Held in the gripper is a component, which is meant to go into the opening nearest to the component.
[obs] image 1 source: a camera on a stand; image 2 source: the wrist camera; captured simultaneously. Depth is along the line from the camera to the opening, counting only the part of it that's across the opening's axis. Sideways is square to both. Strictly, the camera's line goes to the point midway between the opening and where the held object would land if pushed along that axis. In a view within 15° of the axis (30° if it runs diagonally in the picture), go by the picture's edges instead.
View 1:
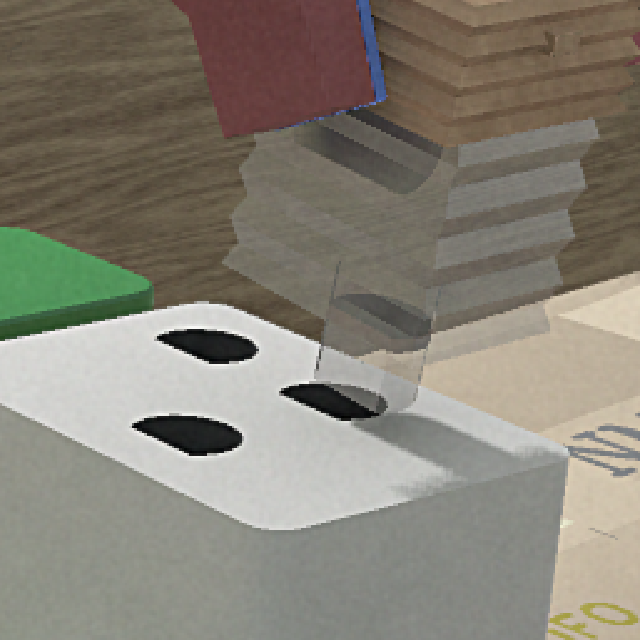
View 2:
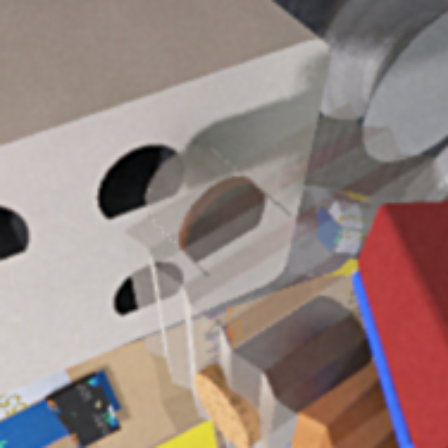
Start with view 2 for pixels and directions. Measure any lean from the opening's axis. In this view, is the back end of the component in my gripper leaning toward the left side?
No

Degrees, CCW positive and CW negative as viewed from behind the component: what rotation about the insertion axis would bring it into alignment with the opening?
-4°

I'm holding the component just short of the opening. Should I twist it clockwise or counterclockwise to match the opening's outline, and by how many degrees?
Clockwise, 4 degrees.

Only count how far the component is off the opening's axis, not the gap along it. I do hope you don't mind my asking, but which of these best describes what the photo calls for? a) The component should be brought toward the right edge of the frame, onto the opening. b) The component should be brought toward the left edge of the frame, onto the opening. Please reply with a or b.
b

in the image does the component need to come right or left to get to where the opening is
left
